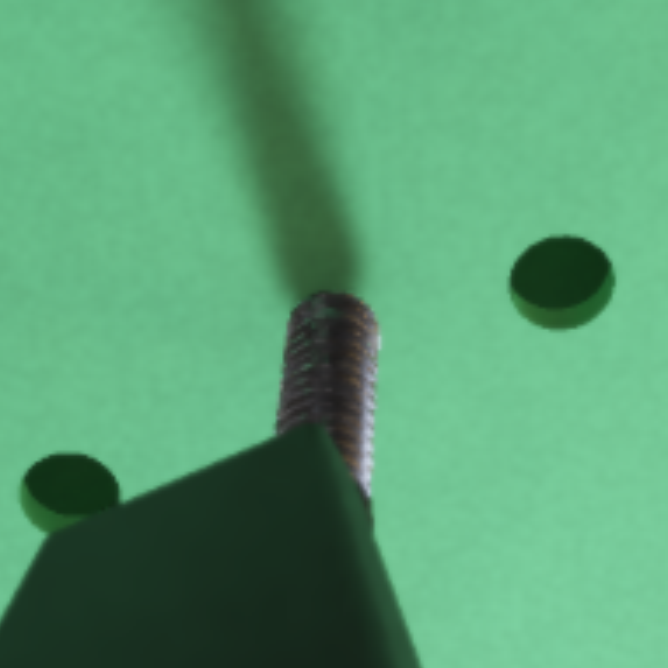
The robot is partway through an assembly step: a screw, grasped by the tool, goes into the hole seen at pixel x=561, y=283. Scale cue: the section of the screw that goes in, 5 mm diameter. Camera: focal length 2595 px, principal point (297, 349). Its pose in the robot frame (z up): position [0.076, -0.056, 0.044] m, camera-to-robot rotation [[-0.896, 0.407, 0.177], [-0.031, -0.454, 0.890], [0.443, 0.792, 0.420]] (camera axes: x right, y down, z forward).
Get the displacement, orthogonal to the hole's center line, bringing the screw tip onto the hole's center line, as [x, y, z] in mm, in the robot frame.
[-11.6, -0.4, 3.5]

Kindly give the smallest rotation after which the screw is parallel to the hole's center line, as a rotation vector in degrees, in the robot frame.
[2, 0, -5]

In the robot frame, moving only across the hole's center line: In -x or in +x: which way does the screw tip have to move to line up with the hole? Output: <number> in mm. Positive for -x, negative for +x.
11.6

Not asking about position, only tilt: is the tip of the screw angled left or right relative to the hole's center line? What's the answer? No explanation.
Right

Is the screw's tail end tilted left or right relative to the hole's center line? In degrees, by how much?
Left, 4°

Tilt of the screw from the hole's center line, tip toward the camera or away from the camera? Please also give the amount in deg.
Toward, 3°

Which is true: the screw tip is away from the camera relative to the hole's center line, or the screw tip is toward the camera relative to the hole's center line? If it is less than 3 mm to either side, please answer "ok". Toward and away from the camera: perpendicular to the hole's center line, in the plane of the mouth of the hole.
ok
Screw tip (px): (333, 327)
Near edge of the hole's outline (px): (557, 235)
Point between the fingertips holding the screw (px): (297, 657)
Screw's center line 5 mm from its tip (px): (328, 378)
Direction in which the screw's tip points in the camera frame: [0.06, -0.52, 0.85]
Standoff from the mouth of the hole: 1.2 mm
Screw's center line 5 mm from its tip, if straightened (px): (334, 372)
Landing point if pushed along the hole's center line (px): (333, 316)
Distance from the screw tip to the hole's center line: 12.1 mm
